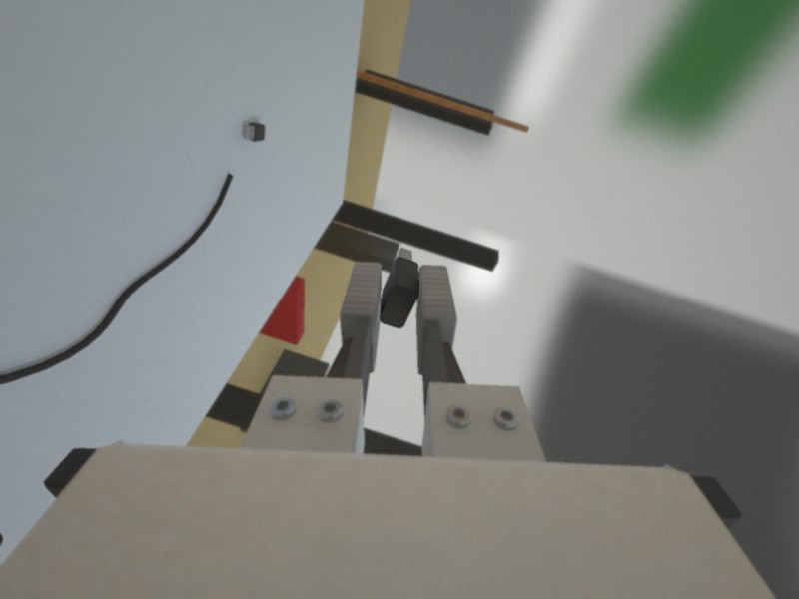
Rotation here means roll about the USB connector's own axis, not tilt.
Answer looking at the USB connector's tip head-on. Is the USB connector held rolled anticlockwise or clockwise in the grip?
Anticlockwise
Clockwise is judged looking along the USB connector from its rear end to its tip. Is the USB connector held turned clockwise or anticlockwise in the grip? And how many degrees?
19 deg clockwise
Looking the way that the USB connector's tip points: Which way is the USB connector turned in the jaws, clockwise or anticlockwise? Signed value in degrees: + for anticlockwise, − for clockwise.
-19
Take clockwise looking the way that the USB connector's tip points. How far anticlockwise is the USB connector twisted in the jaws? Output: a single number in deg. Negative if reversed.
-19
